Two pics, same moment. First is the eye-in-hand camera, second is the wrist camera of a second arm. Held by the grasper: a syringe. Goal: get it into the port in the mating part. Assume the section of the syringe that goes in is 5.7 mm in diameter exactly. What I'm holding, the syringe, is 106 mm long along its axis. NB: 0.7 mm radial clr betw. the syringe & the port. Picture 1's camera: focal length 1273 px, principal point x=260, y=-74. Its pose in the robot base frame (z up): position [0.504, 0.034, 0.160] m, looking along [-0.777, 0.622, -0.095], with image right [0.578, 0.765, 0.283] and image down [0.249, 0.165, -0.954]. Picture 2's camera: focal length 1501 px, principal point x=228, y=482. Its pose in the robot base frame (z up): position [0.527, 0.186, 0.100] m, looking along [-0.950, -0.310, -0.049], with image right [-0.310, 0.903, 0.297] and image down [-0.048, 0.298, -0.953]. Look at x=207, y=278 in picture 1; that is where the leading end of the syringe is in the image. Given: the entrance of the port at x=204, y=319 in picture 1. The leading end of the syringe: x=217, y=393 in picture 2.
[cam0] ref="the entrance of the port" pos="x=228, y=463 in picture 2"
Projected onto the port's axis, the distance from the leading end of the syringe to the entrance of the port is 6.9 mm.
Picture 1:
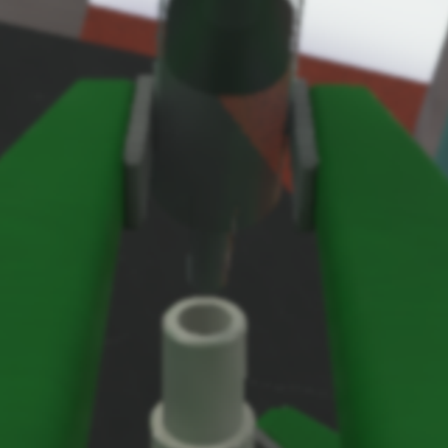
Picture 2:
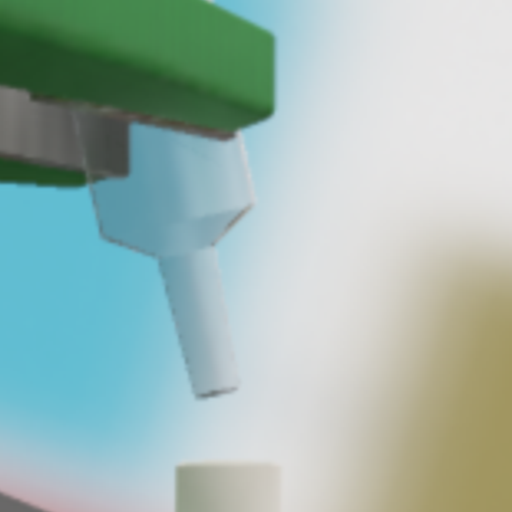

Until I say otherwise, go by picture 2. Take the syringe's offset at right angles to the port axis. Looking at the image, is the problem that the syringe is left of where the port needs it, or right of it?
It's left of it.
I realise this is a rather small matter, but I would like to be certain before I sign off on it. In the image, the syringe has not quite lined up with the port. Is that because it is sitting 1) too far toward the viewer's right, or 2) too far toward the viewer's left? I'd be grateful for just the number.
2
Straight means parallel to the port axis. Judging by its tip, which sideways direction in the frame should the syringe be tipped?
Left
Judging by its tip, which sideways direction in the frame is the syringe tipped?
Right
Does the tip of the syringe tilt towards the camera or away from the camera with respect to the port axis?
away
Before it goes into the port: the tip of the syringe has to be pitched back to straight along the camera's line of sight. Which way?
Toward the lens
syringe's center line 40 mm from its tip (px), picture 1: x=229, y=32
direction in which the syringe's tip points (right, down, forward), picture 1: [-0.08, 0.82, 0.57]
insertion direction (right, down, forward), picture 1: [-0.03, 0.96, 0.28]
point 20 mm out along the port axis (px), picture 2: x=228, y=264
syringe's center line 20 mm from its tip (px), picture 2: x=172, y=192
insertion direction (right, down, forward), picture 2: [0.00, 1.00, -0.05]
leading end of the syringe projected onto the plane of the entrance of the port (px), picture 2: x=217, y=462
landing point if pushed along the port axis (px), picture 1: x=206, y=326
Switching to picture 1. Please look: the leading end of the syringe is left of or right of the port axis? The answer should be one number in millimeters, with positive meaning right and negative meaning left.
0.3
